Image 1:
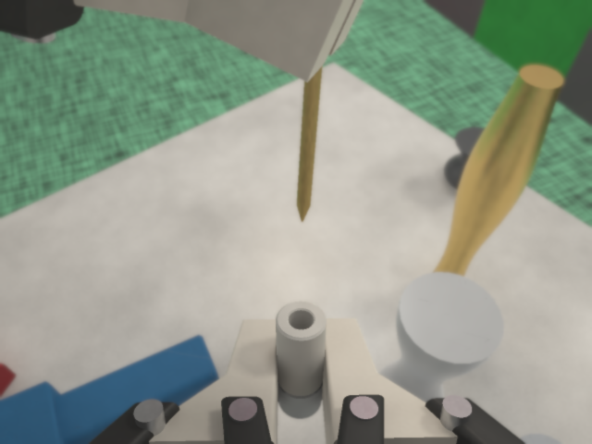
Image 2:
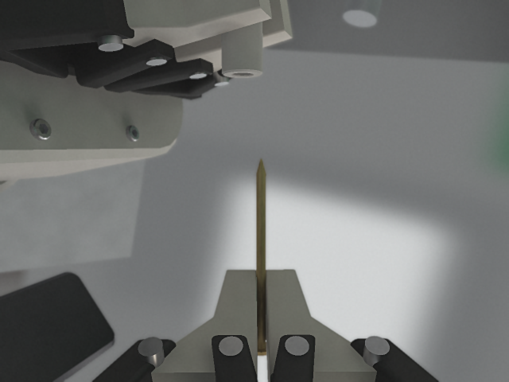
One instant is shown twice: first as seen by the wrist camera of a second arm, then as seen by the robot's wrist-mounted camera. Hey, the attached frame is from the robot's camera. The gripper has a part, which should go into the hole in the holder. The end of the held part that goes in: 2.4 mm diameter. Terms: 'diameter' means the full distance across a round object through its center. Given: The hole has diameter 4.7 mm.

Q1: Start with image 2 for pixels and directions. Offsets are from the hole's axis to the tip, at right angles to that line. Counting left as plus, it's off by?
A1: -4.2 mm
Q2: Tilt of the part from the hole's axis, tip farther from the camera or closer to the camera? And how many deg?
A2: 3° closer
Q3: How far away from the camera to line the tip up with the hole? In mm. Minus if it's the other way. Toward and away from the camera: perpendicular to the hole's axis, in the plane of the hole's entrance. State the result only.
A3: 1.4
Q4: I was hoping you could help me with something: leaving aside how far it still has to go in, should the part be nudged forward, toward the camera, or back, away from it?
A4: back
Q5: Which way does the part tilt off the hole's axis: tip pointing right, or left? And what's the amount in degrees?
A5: 0°
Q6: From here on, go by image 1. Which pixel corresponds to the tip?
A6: [302, 221]
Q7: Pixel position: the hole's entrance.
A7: [301, 318]
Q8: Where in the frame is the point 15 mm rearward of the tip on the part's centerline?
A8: [308, 142]
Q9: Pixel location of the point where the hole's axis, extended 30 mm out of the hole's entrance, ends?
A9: [303, 181]
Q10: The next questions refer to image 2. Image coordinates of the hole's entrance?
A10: [242, 74]
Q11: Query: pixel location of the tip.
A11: [261, 158]
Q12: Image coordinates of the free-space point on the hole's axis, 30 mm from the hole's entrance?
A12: [243, 203]
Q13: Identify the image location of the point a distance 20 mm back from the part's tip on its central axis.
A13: [261, 241]
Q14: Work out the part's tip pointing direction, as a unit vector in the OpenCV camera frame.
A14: [0.00, -0.99, -0.16]
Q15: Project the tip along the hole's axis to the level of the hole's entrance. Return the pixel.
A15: [260, 73]
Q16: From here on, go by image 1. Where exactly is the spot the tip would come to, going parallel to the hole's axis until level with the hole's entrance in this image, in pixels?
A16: [301, 301]
